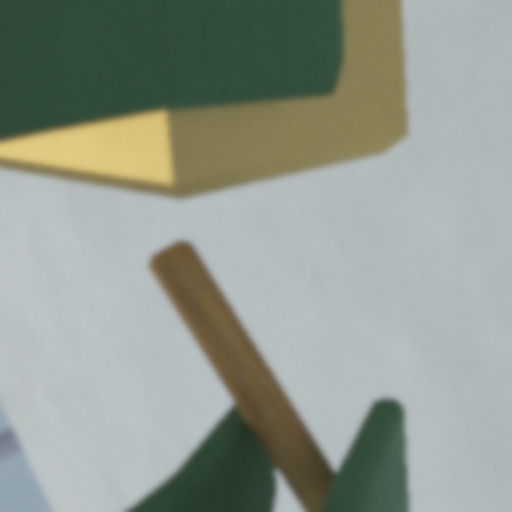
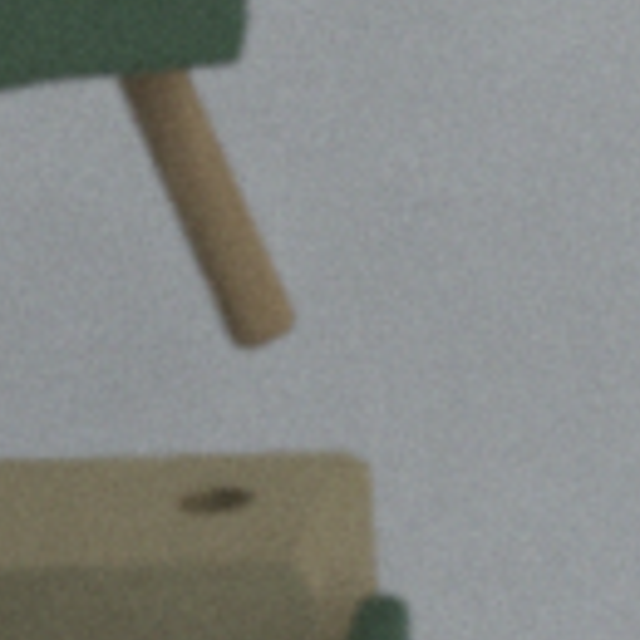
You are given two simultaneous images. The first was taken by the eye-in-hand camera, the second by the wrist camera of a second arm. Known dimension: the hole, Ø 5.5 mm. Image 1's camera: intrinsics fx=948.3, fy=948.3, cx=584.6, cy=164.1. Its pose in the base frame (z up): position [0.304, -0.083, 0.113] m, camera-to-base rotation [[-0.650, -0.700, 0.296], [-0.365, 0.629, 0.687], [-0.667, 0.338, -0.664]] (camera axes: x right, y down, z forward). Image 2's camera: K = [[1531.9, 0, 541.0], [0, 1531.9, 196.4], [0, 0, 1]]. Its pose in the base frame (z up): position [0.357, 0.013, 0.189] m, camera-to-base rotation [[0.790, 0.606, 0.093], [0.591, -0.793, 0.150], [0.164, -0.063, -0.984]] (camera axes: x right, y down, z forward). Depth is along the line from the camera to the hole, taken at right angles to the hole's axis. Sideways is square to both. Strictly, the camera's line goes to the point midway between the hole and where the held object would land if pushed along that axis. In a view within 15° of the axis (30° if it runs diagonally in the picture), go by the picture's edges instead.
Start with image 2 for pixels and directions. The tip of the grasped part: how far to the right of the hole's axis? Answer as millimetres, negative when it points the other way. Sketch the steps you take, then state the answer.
Tip at (268, 341), hole at (215, 500)
Gap along the axis ≈ 10.9 mm
Pushed straight in, it lands at (277, 488)
Its miss has a component of 63.1 px right
Scale that way ≈ 14.28 px/mm
Offset = 63.1 / 14.28 = 4.4 mm
Answer: 4.4
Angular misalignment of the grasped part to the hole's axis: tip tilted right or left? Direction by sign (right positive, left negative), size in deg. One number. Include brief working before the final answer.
Tip at (268, 341)
20 mm back along its center line: (159, 90)
If it were straight, that would be at (251, 60)
The difference has a component of 95.5 px left
At about 14.4 px/mm, that's 95.5 / 14.4 = 6.6 mm
Its tail end leans asin(6.6 / 20) = 19° that way, so its tip points right
Answer: 19
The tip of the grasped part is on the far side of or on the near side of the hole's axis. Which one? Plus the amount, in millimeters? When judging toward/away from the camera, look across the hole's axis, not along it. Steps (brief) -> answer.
Image 2: tip at (268, 341), hole at (215, 500)
Image 1: tip at (165, 247), hole at (160, 155)
Let g be the gap along the axis, d the offset away from image 2's camera, and s the offset to the right in image 2
s ≈ 4.4 mm
In image 2 it looks 10.7 mm out along the axis: 0.95 g + 0.32 d - 0.01 s = 10.7
In image 1 it looks -0.4 mm across the axis (right is positive): 0.94 d - 0.35 s = -0.4
Solving: g = 10.9 mm, d = 1.2 mm
Answer: Far side, 1.2 mm
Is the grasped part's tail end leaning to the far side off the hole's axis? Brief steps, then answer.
If it were straight, the grasped part would be seen about 77° from end-on
It's seen about 96° from end-on
Its tail end leans 96 - 77 = 19° to the far side, so its tip points to the near side
Answer: Yes
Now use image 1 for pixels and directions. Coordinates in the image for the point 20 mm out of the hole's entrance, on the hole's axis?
(179, 340)
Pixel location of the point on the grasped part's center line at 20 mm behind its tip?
(262, 400)
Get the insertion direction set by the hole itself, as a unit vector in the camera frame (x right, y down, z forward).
[-0.01, -0.98, -0.19]
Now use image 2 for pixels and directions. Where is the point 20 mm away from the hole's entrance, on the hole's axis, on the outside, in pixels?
(196, 221)
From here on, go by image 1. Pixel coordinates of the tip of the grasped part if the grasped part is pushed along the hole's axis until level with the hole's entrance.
(155, 148)
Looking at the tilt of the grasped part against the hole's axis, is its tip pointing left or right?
Left
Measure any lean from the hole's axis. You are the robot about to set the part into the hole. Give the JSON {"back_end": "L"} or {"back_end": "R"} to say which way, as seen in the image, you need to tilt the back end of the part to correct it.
{"back_end": "L"}
